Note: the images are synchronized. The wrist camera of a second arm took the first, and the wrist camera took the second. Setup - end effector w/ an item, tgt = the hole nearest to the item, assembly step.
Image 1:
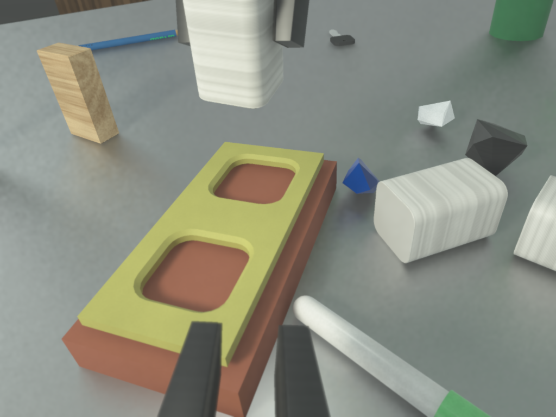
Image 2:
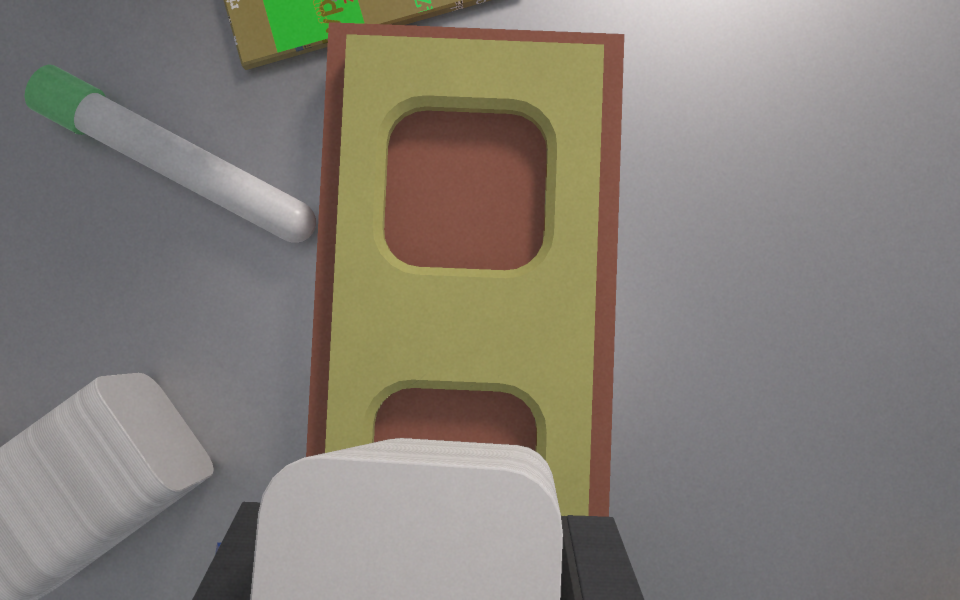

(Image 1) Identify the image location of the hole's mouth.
[254, 176]
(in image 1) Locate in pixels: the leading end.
[242, 87]
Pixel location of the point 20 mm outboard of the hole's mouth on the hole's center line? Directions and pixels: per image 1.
[250, 142]
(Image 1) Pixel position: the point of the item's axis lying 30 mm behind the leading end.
[236, 19]
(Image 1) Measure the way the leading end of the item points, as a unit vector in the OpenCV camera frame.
[0.02, 0.71, 0.70]
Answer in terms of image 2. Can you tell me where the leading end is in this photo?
[453, 540]
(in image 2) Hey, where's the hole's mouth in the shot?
[452, 474]
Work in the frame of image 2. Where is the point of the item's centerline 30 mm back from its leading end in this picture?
[427, 581]
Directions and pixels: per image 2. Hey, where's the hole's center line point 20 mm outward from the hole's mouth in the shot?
[449, 491]
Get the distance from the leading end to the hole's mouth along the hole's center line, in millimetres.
47.1 mm
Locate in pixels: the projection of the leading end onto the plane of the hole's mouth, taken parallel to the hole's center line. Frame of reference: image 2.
[460, 486]
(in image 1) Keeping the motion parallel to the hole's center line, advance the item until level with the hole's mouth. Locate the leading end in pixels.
[253, 173]
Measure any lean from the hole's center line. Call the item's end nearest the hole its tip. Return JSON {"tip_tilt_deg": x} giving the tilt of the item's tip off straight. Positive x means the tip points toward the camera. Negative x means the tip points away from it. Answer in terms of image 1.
{"tip_tilt_deg": -6}
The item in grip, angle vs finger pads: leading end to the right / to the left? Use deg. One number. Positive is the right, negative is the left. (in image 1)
-8
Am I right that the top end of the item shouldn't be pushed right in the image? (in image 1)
Yes
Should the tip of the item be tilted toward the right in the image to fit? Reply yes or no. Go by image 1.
yes
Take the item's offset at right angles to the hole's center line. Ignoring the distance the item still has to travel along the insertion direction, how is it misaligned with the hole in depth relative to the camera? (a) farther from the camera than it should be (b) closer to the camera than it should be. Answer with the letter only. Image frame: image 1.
a
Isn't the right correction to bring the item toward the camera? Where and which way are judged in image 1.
Yes
